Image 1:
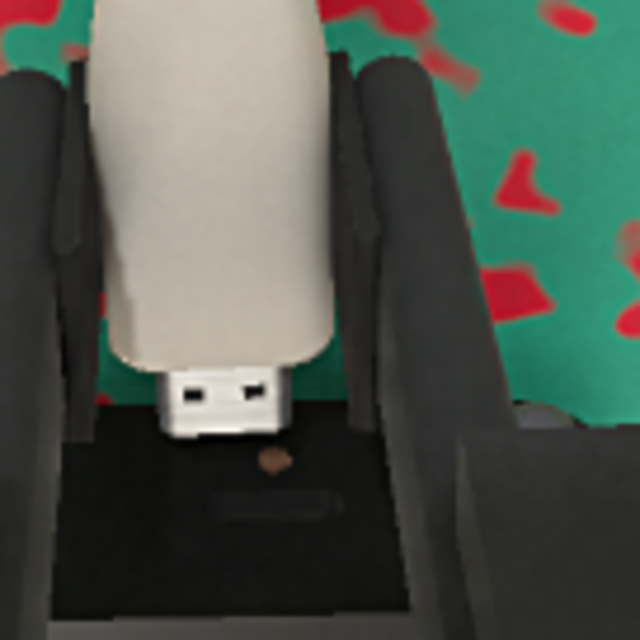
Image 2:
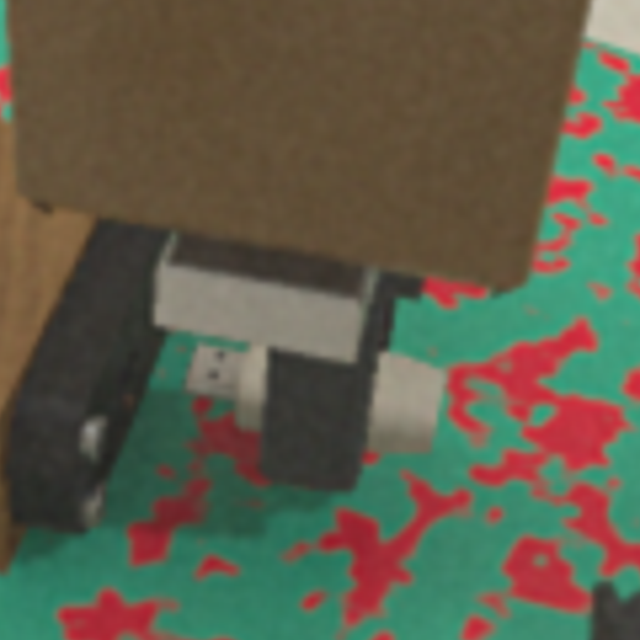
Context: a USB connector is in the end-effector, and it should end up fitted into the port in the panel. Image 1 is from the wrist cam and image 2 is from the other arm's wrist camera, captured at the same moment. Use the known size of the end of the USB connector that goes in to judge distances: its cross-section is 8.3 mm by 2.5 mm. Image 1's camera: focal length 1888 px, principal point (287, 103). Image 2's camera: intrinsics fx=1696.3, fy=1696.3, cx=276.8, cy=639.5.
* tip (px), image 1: (226, 422)
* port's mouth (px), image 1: (274, 506)
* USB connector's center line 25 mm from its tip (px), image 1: (208, 72)
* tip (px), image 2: (190, 368)
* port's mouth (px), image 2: (126, 375)
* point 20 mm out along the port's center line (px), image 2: (284, 405)
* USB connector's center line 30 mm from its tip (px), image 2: (428, 410)
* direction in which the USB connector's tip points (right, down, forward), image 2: [-0.98, -0.19, 0.08]
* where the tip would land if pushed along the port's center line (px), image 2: (132, 357)
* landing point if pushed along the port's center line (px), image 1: (229, 513)
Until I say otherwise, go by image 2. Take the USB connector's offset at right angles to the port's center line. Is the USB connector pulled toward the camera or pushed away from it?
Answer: pushed
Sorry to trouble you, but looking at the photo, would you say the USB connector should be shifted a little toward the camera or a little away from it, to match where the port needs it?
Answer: toward
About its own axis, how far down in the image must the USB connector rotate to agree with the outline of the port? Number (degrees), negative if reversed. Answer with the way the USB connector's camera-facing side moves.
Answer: -2
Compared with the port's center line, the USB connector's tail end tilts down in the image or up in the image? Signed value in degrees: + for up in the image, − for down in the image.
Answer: 1
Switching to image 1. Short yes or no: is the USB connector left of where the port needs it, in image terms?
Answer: Yes
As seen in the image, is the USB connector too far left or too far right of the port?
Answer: Too far left
